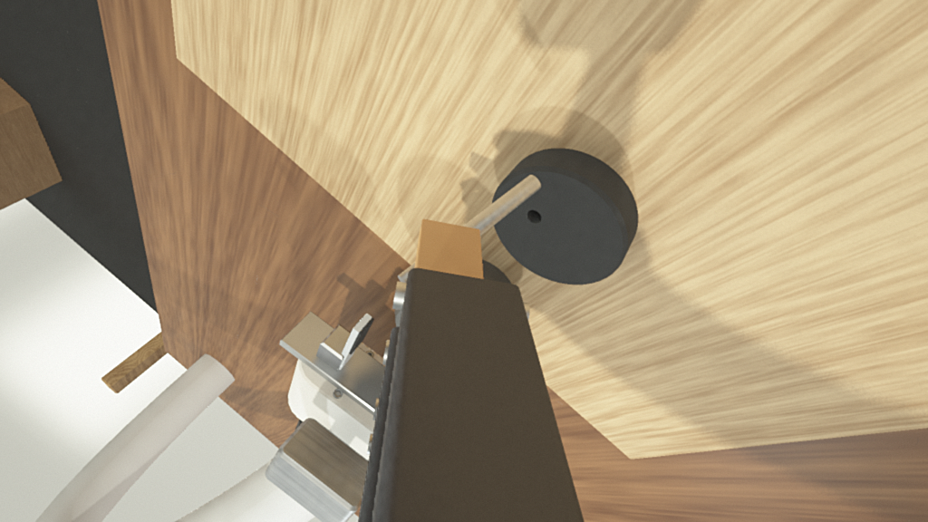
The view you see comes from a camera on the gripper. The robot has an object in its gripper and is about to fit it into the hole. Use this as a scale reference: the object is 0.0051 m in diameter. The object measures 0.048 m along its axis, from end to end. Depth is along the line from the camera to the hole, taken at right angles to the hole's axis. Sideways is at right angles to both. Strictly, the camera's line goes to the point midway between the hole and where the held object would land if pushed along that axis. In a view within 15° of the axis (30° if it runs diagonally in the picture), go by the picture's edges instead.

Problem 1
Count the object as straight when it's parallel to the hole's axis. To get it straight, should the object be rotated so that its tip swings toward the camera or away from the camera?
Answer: Away from the camera
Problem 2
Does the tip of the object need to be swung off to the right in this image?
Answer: No.
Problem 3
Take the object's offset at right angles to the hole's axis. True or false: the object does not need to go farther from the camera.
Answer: False
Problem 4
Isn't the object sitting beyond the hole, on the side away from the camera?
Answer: No
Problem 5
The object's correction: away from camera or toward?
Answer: Away from the camera.
